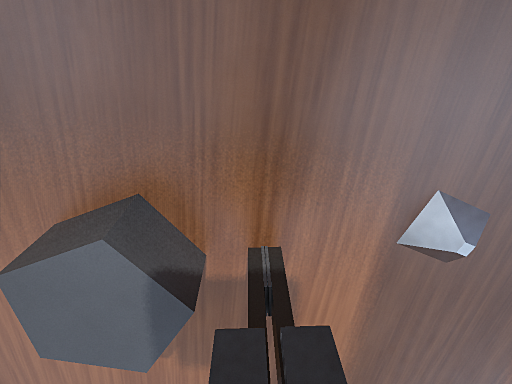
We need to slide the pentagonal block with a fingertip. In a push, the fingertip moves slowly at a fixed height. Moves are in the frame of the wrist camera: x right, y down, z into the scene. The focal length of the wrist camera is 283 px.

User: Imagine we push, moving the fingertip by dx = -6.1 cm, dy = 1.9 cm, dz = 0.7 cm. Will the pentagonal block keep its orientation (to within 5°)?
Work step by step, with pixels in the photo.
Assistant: The push goes from [264, 259] to [155, 290].
In the photo, it goes mostly left.
The center of mass is at [116, 284]. Projected to the push's height, it's at [126, 267].
The push's line passes below the center of mass.
Pushing left, below the center of mass, turns it clockwise.
Answer: No

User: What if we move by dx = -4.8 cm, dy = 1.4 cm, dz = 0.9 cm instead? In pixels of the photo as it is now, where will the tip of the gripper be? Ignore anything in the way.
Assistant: [179, 279]
